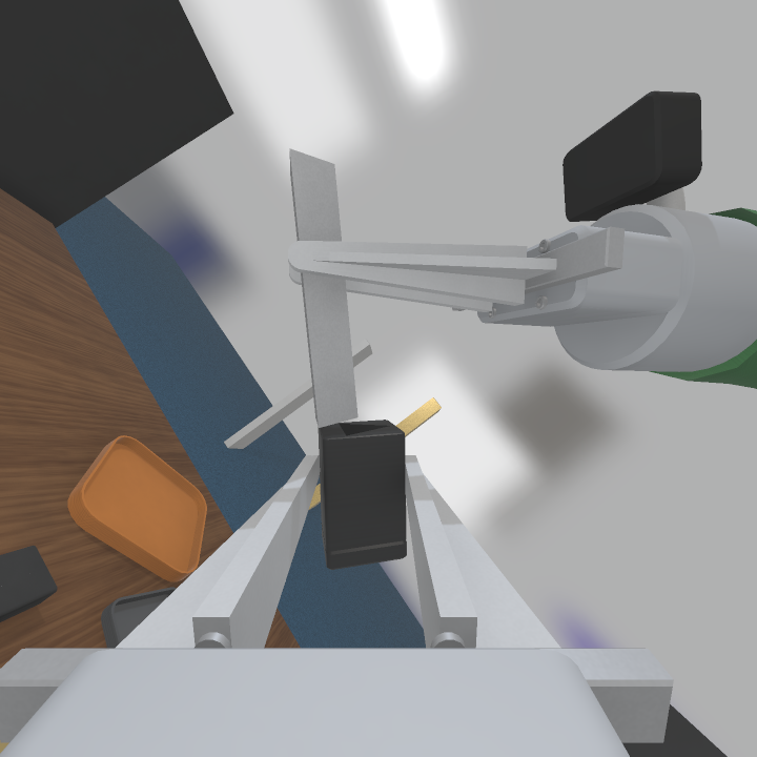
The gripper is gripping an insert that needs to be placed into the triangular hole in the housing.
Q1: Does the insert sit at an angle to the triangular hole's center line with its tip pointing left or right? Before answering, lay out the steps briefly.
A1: Tip at (330, 421)
50 mm back along its center line: (317, 288)
If it were straight, that would be at (326, 288)
The difference has a component of 9.0 px left
At about 2.73 px/mm, that's 9.0 / 2.73 = 3.3 mm
Its rear end leans asin(3.3 / 50) = 4° that way, so its tip points right
So: Right

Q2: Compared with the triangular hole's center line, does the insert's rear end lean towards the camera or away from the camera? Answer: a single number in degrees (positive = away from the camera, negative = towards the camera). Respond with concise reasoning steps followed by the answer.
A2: If it were straight, the insert would be seen about 79° from end-on
It's seen about 78° from end-on
Its rear end leans 79 - 78 = 1° towards the camera, so its tip points away from the camera
So: -1

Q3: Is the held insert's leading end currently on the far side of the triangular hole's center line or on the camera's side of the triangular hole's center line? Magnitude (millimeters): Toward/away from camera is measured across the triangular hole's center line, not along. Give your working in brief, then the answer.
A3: Tip at (330, 421), triangular hole at (358, 428)
Gap along the axis ≈ 3.3 mm
Pushed straight in, it lands at (331, 429)
Its miss has a component of 0.4 px towards the camera
Scale that way ≈ 0.56 px/mm
Offset = 0.4 / 0.56 = 0.7 mm
So: Camera's side, 0.7 mm

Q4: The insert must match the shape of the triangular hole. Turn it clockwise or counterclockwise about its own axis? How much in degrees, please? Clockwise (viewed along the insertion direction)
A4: 0°
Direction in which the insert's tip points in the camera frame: [0.08, 0.99, 0.10]
